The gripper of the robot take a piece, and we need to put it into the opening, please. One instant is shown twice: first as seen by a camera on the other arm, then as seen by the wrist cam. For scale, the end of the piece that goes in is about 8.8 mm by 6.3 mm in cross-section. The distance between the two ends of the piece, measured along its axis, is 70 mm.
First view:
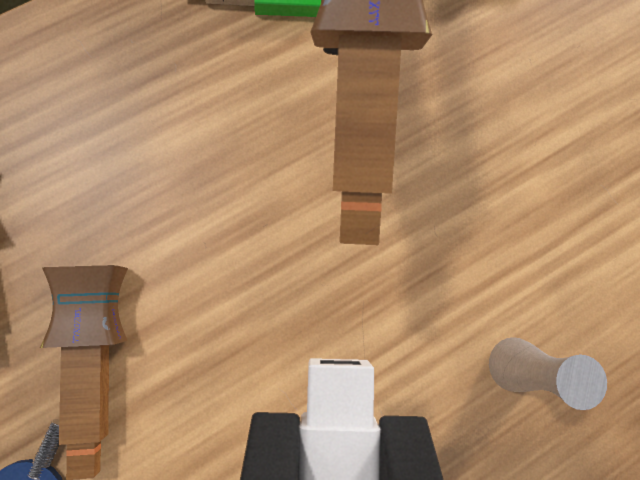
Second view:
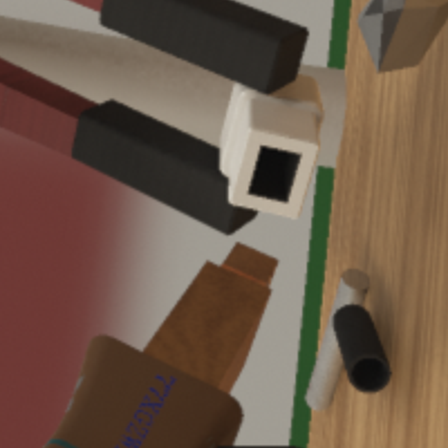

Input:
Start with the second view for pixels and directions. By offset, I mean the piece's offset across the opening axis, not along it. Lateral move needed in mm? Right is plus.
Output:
4.5 mm
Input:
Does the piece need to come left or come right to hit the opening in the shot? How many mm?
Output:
Right, 4.5 mm
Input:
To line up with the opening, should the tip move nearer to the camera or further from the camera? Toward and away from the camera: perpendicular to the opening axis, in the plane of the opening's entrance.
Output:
Nearer
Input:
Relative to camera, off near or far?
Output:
Far
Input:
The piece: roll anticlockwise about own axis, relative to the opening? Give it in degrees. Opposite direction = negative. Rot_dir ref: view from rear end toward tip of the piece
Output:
-3
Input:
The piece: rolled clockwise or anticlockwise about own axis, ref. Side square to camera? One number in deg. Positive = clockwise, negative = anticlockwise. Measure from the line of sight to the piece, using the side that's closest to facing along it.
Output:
-10
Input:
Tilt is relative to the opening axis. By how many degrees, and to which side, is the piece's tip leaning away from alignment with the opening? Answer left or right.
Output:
16 degrees, right
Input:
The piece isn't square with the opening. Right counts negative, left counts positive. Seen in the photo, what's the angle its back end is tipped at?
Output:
16°
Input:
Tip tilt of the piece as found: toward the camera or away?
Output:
As found, the tip is tilted 5° away from the camera.
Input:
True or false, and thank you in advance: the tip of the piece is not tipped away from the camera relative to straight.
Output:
False
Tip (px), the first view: [358, 241]
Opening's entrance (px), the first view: [340, 362]
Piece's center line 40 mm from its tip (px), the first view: [368, 57]
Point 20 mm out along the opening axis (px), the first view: [342, 274]
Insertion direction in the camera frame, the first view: [-0.03, 0.99, -0.11]
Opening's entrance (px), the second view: [274, 174]
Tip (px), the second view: [249, 274]
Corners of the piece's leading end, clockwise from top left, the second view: [238, 241], [278, 259], [260, 307], [221, 289]
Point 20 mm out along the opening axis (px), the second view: [279, 234]
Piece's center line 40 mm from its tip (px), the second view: [151, 434]
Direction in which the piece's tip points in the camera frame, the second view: [0.42, -0.28, 0.87]
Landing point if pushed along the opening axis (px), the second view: [247, 187]
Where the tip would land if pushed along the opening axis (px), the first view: [356, 365]
